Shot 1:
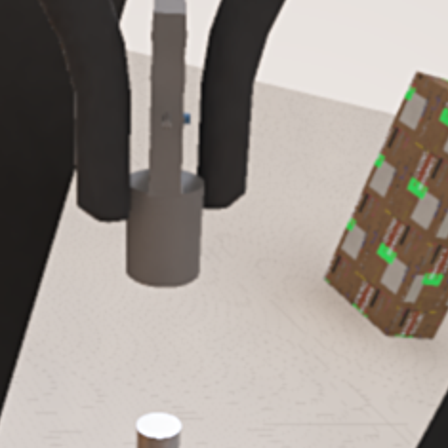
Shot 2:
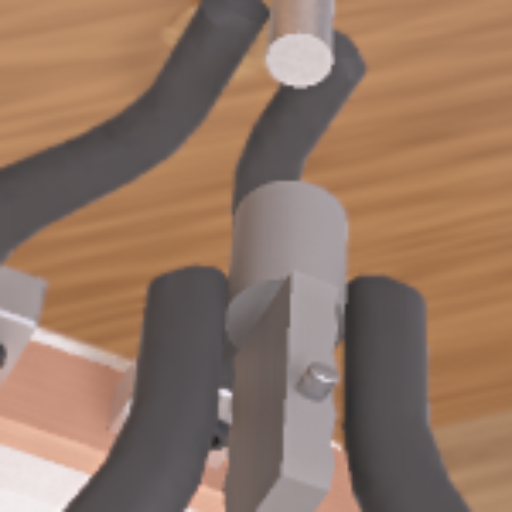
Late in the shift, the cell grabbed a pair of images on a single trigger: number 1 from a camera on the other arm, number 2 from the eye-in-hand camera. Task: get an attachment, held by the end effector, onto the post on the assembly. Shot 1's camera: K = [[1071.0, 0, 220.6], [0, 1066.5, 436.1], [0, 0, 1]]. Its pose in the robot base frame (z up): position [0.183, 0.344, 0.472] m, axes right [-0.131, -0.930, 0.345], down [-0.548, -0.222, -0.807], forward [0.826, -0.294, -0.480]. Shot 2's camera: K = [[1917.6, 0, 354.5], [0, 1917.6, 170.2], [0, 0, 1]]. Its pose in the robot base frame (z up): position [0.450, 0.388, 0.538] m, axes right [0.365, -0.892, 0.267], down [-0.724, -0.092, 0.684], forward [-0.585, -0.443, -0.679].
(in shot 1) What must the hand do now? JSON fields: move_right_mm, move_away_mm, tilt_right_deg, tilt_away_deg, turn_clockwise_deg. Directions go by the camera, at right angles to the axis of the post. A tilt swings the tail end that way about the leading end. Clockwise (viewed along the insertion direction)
{"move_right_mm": 0.0, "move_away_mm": 0.0, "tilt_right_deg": 0, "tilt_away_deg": 0, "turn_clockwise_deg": 0}
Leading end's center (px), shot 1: (162, 272)
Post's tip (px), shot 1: (158, 425)
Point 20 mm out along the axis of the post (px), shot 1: (161, 318)
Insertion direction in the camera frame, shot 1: [-0.05, 0.84, 0.55]
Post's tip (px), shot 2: (299, 60)
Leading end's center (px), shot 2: (290, 222)
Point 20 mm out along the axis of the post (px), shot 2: (293, 173)
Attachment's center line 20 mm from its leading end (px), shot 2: (283, 364)
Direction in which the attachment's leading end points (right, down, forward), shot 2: [0.01, -0.63, 0.78]
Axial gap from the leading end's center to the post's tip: 27.8 mm
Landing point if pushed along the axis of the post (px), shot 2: (299, 60)
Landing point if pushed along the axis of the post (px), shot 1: (158, 425)
